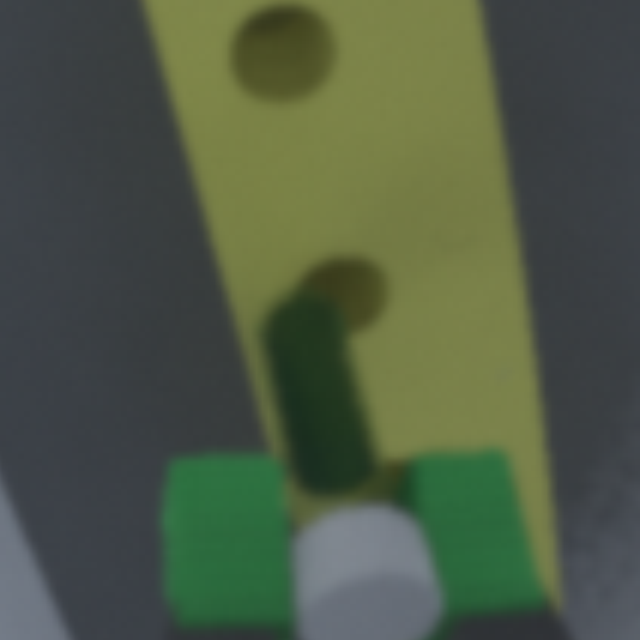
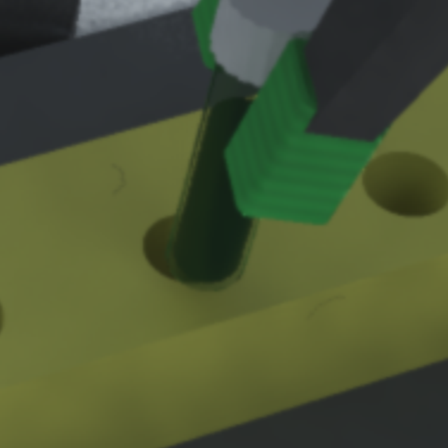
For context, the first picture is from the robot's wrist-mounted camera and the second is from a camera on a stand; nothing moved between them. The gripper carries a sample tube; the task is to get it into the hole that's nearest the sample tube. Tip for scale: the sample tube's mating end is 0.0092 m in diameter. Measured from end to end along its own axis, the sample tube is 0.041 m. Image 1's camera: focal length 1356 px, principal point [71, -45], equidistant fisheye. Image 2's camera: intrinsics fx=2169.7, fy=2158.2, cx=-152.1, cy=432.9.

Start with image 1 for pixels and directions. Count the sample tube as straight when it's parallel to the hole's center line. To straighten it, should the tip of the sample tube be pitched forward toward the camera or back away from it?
The tip should be pitched back away from the camera.
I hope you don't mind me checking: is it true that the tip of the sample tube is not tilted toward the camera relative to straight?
No
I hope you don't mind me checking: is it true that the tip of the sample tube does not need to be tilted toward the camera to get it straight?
Yes
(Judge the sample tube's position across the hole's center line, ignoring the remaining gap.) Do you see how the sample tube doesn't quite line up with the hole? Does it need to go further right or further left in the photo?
It needs to go further right.
